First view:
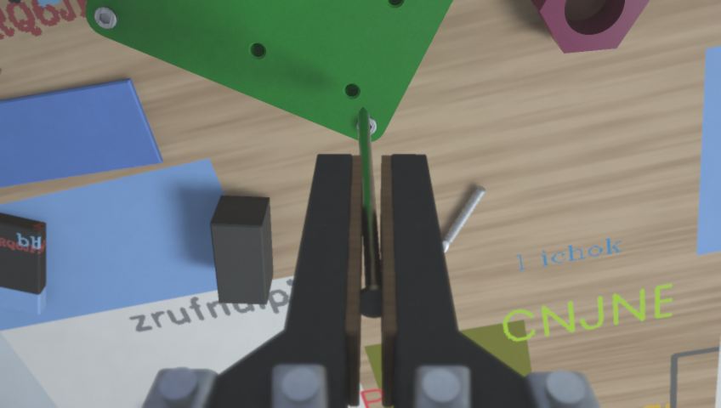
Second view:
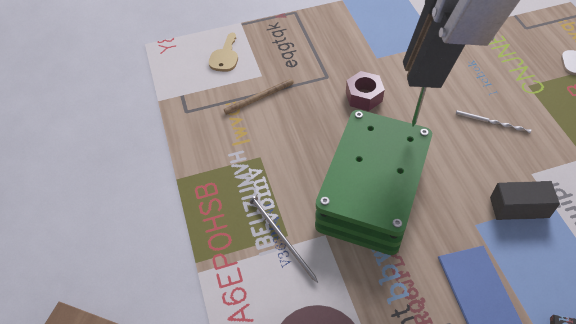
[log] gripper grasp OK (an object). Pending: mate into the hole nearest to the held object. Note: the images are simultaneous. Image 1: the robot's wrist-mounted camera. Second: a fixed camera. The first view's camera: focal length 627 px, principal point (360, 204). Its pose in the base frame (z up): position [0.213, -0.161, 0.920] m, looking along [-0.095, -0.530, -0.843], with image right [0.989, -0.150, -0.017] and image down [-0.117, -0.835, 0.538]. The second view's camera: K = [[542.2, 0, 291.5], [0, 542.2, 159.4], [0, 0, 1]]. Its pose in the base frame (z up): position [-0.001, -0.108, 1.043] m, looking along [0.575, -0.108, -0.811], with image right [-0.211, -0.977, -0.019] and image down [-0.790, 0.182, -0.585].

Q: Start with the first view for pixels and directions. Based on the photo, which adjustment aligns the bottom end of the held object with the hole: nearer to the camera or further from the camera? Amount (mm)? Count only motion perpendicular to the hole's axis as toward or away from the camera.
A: 0.8 mm nearer
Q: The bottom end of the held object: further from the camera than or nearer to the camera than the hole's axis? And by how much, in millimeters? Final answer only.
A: 0.8 mm further
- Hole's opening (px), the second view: (410, 139)
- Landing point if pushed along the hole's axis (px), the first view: (363, 94)
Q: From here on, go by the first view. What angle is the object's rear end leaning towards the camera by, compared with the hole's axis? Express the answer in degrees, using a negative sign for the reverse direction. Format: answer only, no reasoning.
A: -2.1
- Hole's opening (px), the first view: (351, 91)
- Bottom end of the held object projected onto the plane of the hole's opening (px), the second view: (410, 135)
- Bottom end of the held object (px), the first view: (362, 107)
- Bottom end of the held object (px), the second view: (412, 126)
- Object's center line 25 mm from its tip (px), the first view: (365, 156)
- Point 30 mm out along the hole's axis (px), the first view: (347, 141)
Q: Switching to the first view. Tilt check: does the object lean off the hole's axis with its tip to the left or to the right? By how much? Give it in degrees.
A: 2.4 degrees left
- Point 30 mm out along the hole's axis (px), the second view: (418, 108)
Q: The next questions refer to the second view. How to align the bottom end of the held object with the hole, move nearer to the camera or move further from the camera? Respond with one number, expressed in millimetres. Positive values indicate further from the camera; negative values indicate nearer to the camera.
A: -3.3
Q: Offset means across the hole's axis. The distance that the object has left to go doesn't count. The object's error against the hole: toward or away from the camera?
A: Away
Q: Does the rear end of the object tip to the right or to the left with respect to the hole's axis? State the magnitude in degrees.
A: 1.2 degrees right
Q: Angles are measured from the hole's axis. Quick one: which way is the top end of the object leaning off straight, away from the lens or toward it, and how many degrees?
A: Away from the lens, 3.0°
